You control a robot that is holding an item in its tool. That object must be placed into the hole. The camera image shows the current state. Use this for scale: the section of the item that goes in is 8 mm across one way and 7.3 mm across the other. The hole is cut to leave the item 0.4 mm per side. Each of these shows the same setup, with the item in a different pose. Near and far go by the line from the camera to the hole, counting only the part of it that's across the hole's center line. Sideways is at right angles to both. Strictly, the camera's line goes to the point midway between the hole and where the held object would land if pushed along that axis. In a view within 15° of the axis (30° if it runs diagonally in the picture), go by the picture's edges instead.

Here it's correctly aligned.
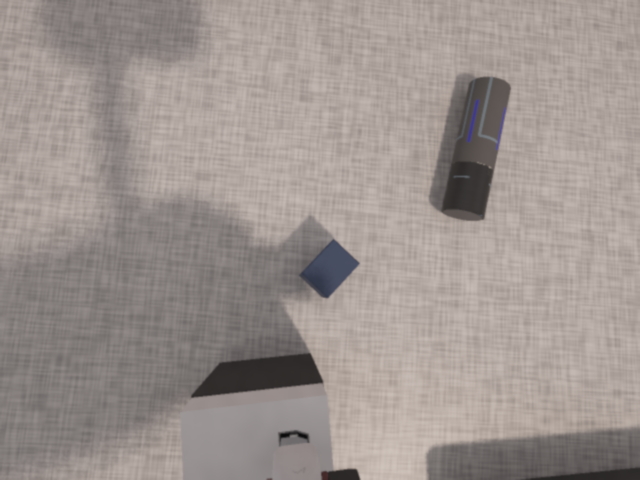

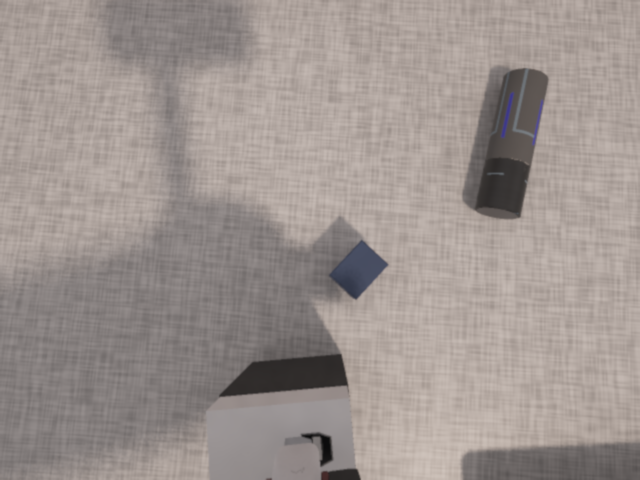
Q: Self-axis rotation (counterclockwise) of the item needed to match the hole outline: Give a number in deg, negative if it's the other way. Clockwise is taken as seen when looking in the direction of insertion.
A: 0
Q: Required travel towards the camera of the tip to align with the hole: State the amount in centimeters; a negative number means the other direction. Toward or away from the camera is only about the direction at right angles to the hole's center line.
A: 0.0
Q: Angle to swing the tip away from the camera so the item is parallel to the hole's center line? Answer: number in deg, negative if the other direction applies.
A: -1
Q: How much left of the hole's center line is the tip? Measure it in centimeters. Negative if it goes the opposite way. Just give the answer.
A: +0.5
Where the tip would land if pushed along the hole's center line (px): (300, 446)
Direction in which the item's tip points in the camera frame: [-0.04, 0.13, 0.99]
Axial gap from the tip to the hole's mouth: 0.4 cm

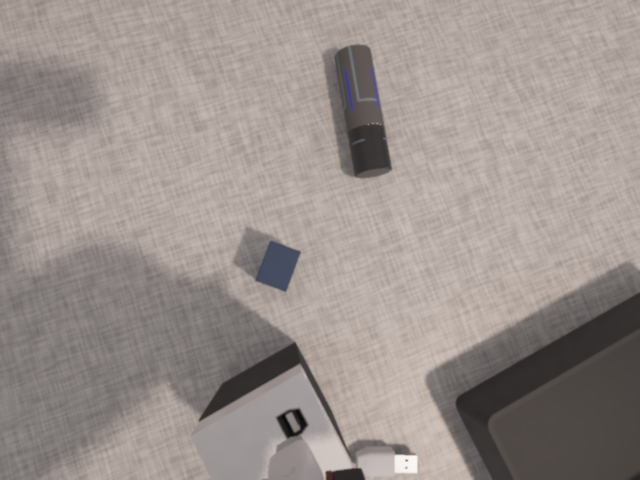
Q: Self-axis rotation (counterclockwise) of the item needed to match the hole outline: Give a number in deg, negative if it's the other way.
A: 0
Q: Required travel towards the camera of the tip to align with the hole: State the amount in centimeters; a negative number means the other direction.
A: 0.0
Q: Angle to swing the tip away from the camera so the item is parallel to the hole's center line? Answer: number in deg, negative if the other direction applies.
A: 0
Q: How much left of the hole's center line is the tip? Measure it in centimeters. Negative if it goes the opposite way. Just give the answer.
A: 0.0
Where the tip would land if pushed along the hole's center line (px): (292, 422)
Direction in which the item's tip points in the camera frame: [-0.09, 0.13, 0.99]
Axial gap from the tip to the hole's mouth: 2.7 cm

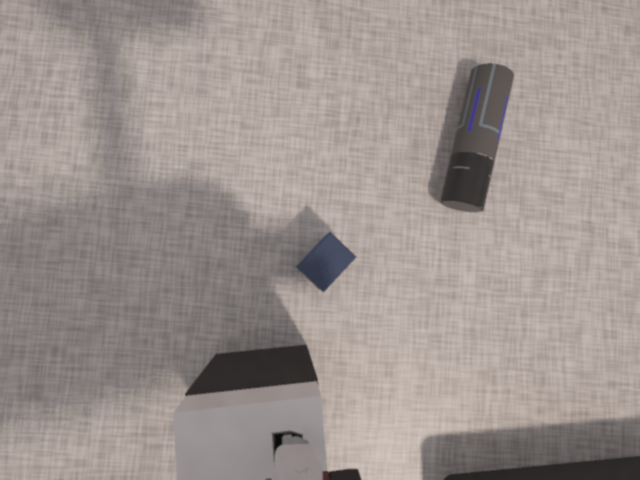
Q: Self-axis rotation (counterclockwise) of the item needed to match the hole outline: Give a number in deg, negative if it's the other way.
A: +6
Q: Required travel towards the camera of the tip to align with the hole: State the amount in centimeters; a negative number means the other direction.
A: 0.0
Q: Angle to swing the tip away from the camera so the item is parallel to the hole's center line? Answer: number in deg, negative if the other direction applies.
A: -3
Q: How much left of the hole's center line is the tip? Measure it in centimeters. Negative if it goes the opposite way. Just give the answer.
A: -0.2
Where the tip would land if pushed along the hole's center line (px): (294, 446)
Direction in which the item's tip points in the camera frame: [-0.09, 0.13, 0.99]
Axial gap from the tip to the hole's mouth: 0.3 cm

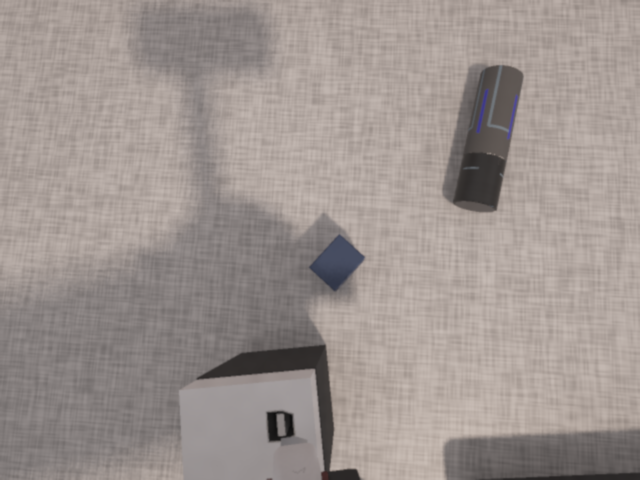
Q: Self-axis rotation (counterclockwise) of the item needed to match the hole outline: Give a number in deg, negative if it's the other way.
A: +1
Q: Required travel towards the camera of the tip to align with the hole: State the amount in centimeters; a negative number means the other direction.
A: 0.0
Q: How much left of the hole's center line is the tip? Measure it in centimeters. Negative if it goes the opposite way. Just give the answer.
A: -0.7
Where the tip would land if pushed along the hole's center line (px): (300, 436)
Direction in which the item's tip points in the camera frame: [-0.09, 0.13, 0.99]
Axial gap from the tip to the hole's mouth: 1.3 cm

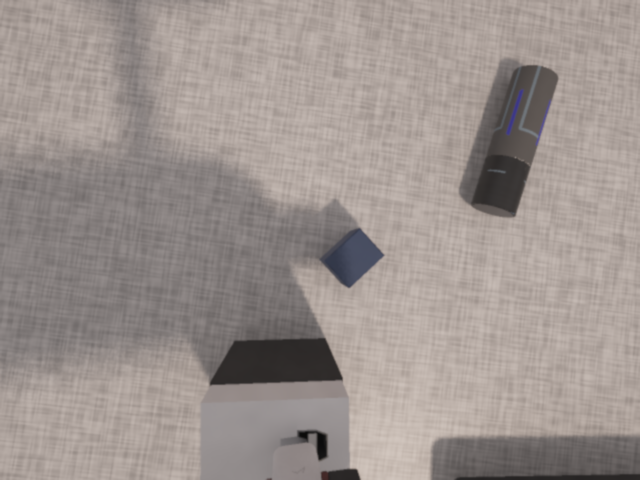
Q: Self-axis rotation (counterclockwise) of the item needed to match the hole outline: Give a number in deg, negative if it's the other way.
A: -5
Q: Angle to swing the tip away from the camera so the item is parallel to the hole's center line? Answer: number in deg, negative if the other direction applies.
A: -5
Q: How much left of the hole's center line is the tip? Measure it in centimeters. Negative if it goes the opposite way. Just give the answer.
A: +0.5
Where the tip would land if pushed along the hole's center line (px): (294, 448)
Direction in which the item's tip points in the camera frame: [-0.09, 0.13, 0.99]
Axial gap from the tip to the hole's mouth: 0.2 cm

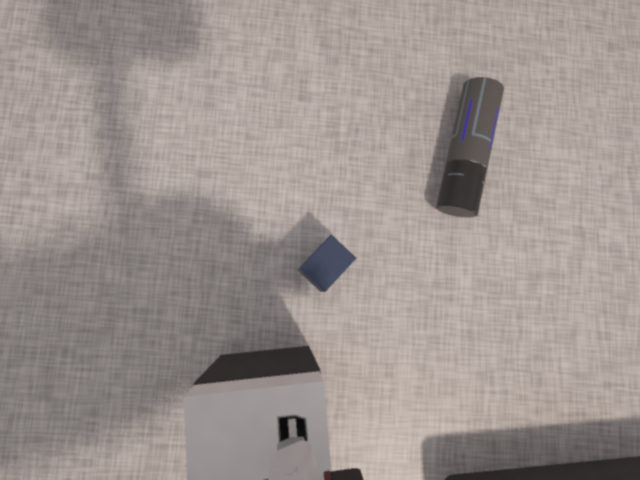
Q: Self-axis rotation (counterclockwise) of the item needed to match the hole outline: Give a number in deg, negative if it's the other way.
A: -16
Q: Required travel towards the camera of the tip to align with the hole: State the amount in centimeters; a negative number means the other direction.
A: +0.3
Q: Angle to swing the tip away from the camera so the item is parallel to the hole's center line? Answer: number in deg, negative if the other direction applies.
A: 0
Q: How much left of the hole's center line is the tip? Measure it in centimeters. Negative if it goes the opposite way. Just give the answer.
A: 0.0
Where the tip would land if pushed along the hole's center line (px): (293, 440)
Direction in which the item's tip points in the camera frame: [-0.09, 0.13, 0.99]
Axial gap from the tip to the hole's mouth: 0.9 cm

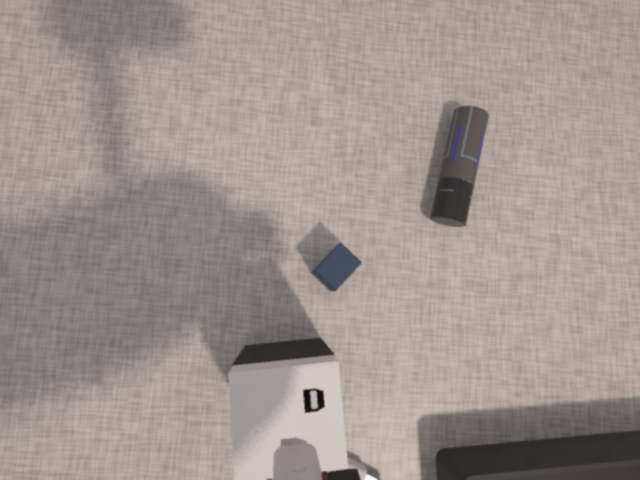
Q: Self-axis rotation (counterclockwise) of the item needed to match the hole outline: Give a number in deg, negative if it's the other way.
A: +1
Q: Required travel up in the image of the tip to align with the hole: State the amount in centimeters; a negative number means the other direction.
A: +0.4
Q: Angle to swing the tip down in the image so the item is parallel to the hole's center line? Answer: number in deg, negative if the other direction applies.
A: -1
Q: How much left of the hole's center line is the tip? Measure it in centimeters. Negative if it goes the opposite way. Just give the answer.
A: +0.9
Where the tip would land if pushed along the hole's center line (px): (291, 410)
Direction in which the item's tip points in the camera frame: [-0.10, 0.15, 0.98]
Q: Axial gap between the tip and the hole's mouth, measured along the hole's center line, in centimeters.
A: Unclear when looking along the axis: about 3.7 to 5.6 cm. A side view would settle it.
